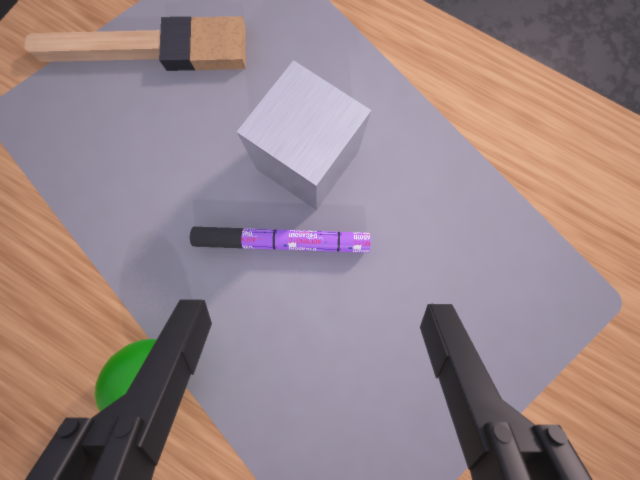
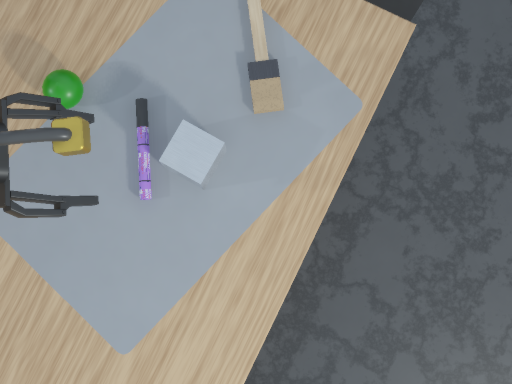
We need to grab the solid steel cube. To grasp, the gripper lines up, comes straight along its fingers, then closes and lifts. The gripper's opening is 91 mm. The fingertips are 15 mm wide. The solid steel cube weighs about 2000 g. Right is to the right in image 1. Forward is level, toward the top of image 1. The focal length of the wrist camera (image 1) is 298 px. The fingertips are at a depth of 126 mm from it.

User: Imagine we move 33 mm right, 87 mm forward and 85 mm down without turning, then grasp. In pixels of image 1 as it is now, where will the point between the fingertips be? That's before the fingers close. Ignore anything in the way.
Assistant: [360, 183]

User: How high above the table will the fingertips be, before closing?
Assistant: 30 mm

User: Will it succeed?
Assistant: No.

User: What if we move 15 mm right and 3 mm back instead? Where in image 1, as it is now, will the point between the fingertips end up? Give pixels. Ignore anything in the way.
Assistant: [352, 321]

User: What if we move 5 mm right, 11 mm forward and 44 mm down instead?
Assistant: [325, 287]

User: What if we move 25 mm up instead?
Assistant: [316, 321]

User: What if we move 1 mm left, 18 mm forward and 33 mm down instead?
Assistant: [314, 273]
